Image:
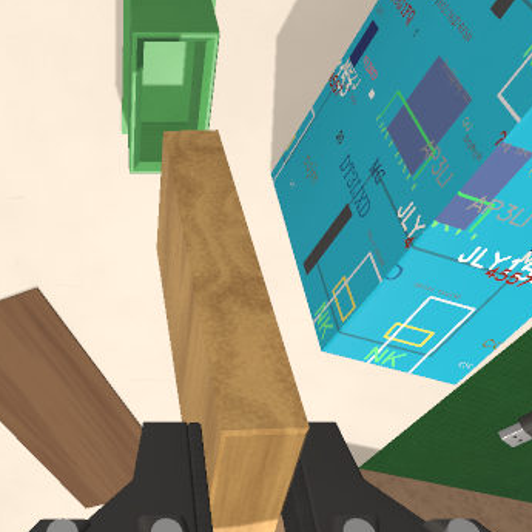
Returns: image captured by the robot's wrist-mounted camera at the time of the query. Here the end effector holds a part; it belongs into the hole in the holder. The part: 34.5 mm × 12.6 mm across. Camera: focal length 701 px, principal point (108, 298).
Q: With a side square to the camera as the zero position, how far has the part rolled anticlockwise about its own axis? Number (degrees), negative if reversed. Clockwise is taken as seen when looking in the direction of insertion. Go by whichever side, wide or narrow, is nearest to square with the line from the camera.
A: -14

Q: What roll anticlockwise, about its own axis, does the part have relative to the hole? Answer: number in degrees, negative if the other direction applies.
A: 0

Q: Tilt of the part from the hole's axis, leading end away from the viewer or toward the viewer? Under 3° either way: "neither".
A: neither

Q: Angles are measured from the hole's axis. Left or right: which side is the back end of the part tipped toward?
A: Right

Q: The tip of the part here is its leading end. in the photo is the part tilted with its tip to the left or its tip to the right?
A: left

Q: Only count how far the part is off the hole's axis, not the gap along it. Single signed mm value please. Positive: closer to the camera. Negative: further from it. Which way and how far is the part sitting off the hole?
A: 1.2

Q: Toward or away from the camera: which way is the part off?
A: Toward the camera
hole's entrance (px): (171, 109)
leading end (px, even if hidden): (184, 191)
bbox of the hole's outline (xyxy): [139, 44, 207, 165]
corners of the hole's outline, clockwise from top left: (144, 44), (207, 44), (194, 165), (139, 165)
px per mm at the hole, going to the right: 3.5
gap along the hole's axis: 42.3 mm
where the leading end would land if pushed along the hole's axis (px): (173, 104)
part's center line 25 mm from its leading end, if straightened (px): (193, 258)
